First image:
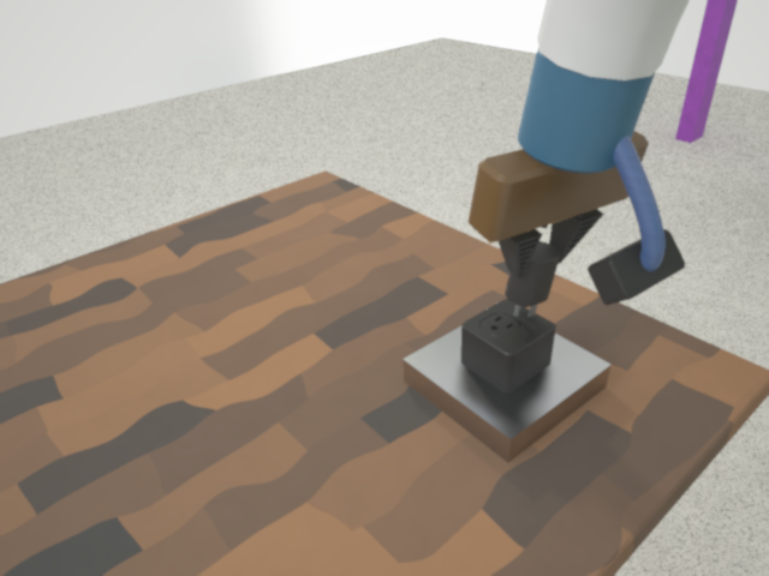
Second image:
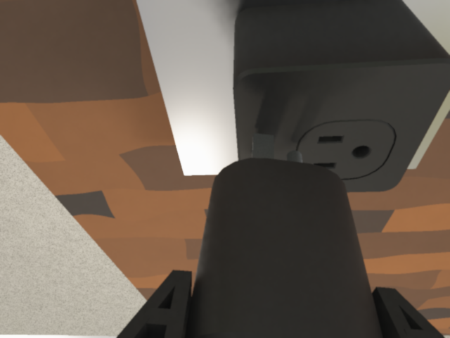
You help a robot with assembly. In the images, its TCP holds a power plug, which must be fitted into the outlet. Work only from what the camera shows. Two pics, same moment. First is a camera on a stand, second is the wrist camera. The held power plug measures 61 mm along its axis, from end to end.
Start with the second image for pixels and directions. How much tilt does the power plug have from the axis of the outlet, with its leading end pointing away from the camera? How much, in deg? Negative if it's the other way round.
6.8

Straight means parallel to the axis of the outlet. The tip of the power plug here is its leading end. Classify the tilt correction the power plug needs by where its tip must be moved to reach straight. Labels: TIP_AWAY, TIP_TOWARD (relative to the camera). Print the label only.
TIP_TOWARD

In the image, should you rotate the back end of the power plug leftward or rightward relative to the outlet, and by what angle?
Rightward, 2.0°

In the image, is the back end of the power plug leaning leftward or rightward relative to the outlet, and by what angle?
Leftward, 2.0°

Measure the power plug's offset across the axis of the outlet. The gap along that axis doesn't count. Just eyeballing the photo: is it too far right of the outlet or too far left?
It's too far left.

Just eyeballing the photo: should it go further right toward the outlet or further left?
It should go further right.

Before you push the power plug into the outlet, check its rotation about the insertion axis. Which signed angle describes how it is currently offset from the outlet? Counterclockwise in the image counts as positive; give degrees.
-8.5°

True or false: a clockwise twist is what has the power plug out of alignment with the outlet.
True

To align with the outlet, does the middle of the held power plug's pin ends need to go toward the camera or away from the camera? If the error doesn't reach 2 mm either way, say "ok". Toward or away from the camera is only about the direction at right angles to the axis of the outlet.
away

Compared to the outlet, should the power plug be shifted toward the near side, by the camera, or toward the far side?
Toward the far side, 9.2 mm.
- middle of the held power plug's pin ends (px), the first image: (521, 313)
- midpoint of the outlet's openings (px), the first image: (499, 324)
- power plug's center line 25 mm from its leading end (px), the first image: (527, 289)
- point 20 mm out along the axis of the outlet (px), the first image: (501, 304)
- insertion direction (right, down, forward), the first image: [0.04, 0.83, 0.55]
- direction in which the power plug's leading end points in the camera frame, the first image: [-0.08, 0.81, 0.59]
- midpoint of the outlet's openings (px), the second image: (342, 153)
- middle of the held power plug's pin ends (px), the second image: (275, 152)
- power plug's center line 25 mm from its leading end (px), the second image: (277, 213)
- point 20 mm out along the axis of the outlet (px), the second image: (357, 202)
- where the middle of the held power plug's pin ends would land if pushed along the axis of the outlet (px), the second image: (275, 147)
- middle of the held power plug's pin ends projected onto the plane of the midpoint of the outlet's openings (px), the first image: (521, 315)

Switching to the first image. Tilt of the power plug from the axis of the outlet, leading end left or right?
left

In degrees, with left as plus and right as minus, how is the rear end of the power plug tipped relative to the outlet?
-7.0°

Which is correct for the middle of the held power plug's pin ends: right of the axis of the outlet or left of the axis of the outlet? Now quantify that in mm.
16.9 mm right
